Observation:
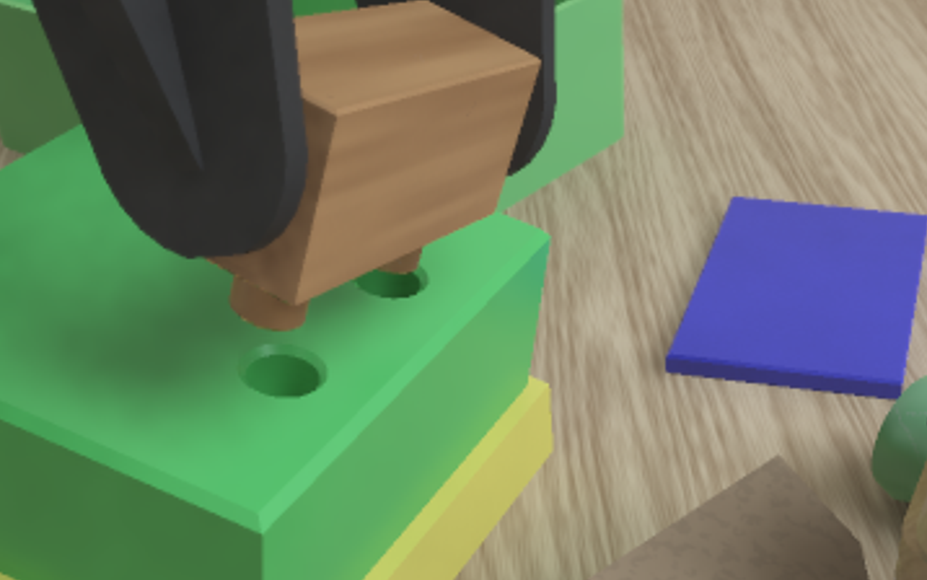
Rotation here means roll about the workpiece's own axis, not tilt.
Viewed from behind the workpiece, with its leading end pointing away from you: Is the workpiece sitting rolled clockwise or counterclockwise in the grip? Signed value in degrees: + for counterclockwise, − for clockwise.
4
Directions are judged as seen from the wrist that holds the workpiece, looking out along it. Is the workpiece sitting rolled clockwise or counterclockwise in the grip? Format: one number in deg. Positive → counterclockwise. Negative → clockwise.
4
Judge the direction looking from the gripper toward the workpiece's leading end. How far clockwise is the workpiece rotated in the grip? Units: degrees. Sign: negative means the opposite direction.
-4
